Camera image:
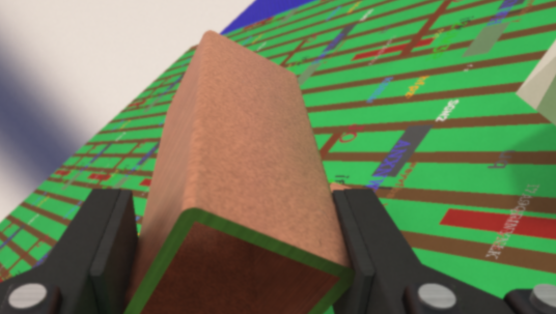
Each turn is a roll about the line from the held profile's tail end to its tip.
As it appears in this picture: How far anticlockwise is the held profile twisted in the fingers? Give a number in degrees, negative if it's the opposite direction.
-27
